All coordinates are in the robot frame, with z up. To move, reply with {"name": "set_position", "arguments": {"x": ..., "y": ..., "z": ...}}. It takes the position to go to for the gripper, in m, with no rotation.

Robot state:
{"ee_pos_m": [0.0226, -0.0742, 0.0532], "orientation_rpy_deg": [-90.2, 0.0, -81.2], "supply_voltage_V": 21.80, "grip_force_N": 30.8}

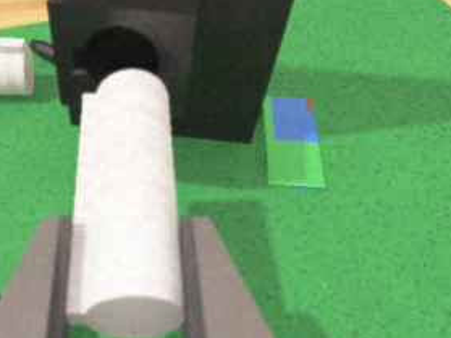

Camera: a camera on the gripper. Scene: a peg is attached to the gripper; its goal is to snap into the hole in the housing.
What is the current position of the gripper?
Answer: [0.0226, -0.0742, 0.0532]

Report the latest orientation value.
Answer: [-90.2, 0.0, -81.2]
